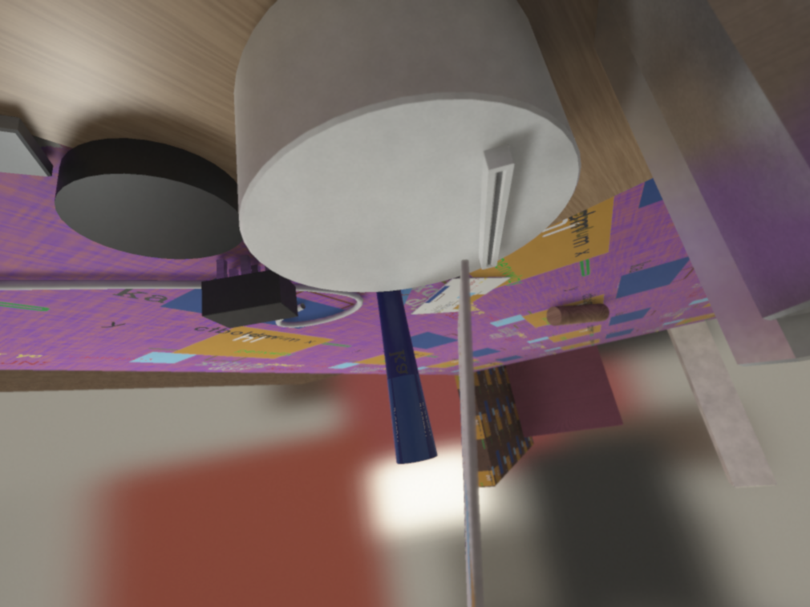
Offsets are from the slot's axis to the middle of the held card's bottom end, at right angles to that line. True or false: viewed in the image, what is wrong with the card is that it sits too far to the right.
False
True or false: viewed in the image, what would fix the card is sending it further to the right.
True
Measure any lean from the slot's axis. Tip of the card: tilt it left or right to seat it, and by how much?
Left by 11°
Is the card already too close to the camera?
Yes
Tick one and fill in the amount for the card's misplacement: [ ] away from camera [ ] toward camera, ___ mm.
Toward camera, 28 mm
